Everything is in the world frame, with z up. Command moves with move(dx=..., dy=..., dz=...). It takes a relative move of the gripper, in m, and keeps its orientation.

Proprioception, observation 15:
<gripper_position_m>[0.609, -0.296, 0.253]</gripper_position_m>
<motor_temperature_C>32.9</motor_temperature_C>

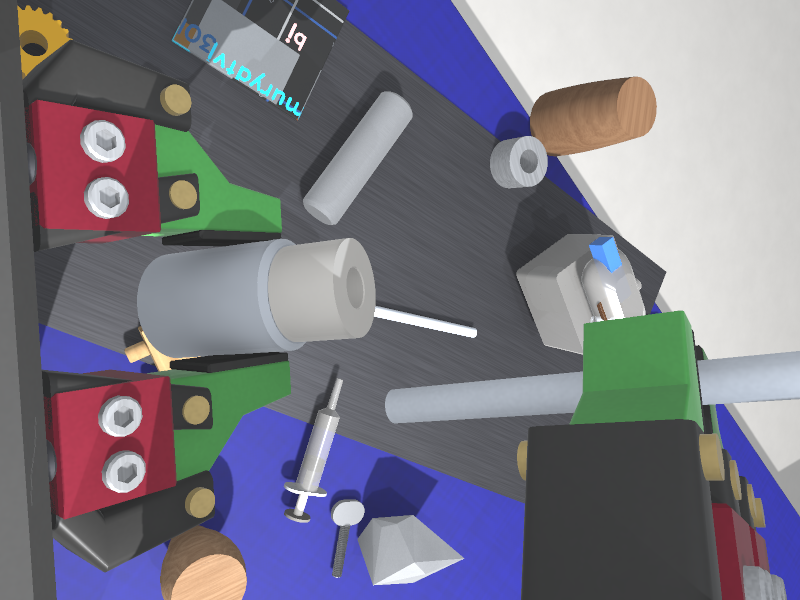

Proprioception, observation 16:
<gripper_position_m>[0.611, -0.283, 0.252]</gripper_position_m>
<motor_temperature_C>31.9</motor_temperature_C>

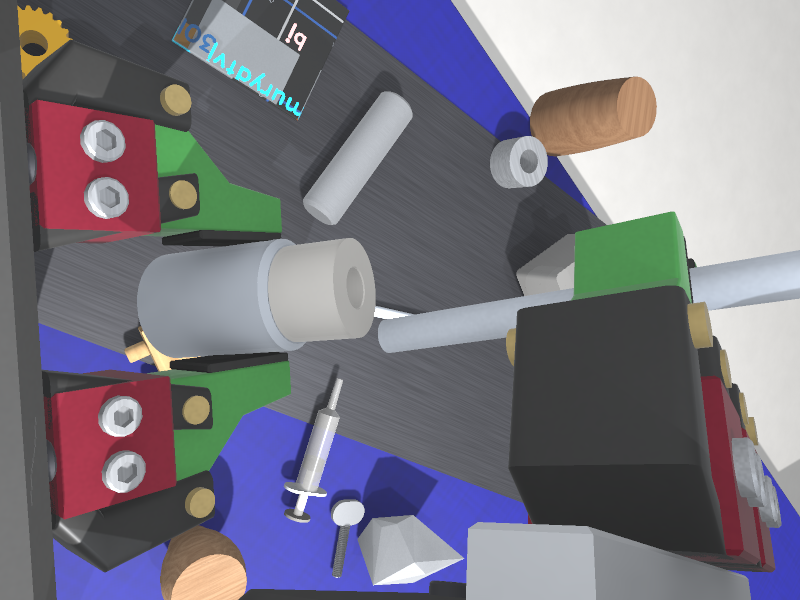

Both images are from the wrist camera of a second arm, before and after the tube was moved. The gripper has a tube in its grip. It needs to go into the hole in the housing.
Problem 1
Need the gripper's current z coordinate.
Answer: 0.252 m
